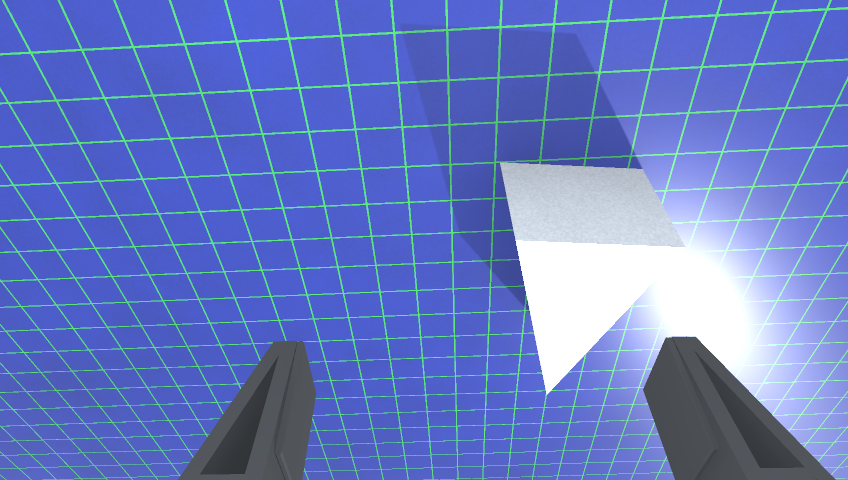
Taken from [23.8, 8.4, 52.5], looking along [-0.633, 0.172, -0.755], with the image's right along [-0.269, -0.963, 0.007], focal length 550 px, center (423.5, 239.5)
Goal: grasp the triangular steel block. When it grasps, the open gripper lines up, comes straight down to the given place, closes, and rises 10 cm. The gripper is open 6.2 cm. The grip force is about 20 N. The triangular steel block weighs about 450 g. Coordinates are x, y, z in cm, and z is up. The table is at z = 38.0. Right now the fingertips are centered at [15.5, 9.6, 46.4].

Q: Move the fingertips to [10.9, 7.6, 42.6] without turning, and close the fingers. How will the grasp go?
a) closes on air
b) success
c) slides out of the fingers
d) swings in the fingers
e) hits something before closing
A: a

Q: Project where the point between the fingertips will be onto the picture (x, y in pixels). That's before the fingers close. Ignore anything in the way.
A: [573, 337]
